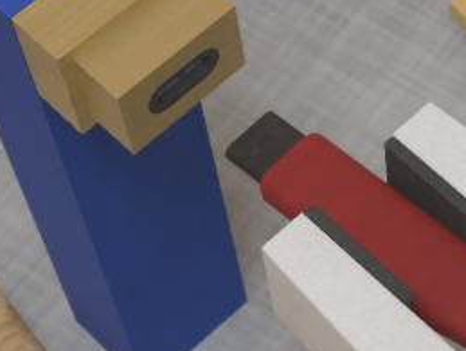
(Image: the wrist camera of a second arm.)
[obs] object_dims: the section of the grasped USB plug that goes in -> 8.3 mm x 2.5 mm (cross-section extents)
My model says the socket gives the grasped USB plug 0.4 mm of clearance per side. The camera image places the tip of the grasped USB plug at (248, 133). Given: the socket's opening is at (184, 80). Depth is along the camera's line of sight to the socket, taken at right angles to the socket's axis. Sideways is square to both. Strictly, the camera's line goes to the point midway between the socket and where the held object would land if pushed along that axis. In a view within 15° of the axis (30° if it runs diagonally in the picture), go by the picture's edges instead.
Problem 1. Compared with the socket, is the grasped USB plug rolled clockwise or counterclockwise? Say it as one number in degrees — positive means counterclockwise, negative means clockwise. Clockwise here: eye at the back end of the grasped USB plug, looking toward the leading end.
0
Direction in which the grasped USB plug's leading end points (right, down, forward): [-0.74, -0.53, 0.42]
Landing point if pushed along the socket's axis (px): (191, 83)
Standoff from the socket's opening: 10.5 mm
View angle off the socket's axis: 61°
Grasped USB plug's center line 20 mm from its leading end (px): (367, 223)
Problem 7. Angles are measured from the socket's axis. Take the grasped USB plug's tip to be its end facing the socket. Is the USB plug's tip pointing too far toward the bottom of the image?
Yes
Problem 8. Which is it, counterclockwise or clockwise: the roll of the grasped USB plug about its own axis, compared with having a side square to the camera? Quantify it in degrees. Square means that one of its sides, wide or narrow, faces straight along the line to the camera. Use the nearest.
21° clockwise
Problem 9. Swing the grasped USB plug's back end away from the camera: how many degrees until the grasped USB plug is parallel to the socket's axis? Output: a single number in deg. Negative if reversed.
4
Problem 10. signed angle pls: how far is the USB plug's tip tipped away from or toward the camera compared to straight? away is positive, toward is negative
+4°
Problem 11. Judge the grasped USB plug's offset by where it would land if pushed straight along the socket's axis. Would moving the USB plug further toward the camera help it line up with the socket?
Yes
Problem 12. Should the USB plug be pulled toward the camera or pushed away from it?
pulled
